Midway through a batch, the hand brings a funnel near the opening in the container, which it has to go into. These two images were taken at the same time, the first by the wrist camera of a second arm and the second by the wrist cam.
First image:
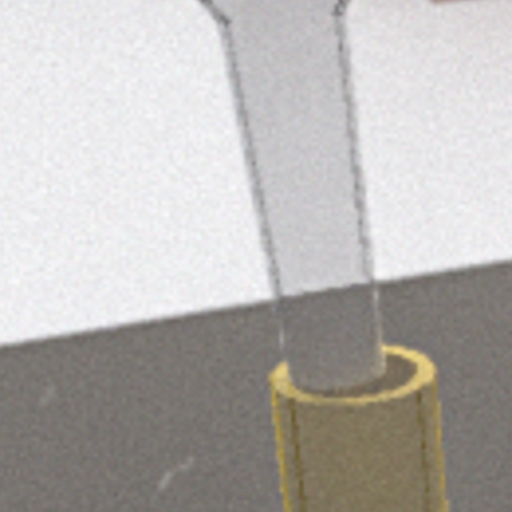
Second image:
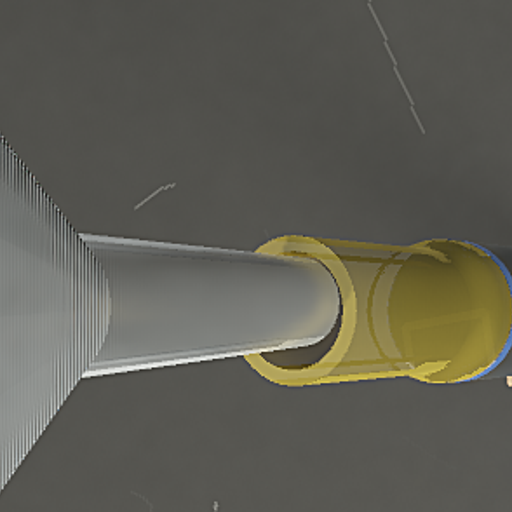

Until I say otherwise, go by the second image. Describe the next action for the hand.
Swing the funnel's back end 3.4° to the far side, pivoting on its tip. Move the funnel 1.1 mm toward the bottom of the picture and 1.5 mm to the far side. Then push it straight in.
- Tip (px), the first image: [336, 372]
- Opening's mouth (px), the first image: [353, 373]
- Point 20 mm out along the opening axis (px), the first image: [336, 202]
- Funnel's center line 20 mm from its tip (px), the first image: [309, 199]
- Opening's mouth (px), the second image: [292, 310]
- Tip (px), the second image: [300, 301]
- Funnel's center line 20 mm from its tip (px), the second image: [193, 303]
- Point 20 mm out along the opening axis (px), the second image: [176, 310]
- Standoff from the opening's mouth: 0.5 mm
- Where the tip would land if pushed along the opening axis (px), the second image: [302, 301]
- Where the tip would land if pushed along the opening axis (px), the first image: [337, 376]
